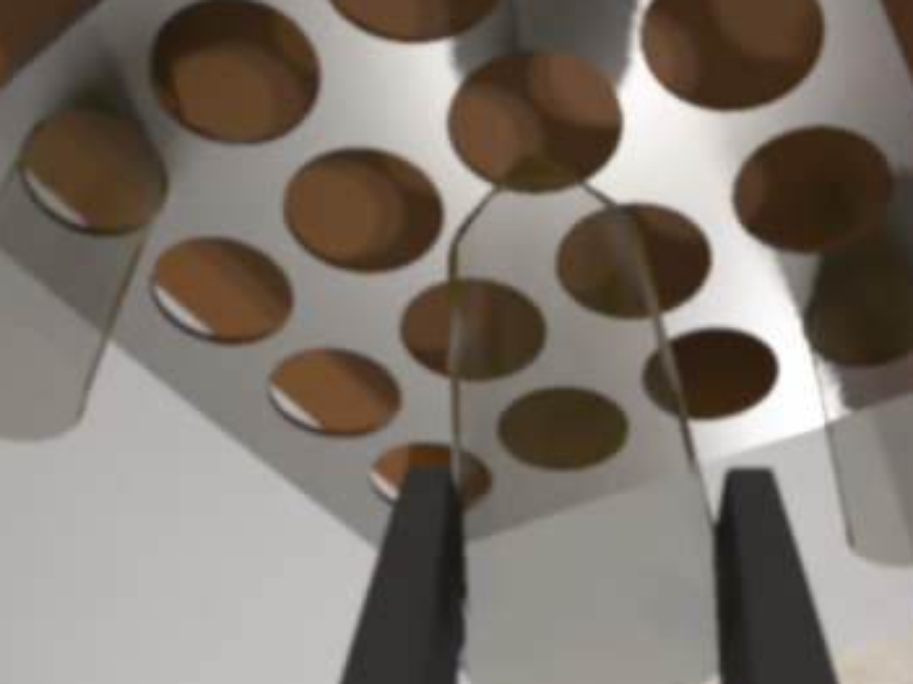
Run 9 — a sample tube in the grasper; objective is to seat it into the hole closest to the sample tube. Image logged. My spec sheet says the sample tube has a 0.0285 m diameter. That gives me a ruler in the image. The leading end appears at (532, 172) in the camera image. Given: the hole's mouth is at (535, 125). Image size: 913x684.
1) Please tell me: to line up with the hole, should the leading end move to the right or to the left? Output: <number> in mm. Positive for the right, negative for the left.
0.2
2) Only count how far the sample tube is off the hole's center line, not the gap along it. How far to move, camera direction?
4.0 mm toward the camera.
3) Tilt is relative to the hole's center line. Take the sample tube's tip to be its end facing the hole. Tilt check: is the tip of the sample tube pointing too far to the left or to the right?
left
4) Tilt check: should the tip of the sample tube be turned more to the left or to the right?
right
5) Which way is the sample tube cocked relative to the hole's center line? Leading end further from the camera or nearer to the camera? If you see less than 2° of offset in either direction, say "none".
Further
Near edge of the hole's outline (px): (537, 49)
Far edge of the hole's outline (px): (533, 194)
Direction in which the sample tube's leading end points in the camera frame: [-0.11, -0.78, 0.62]
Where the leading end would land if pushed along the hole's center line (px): (533, 145)
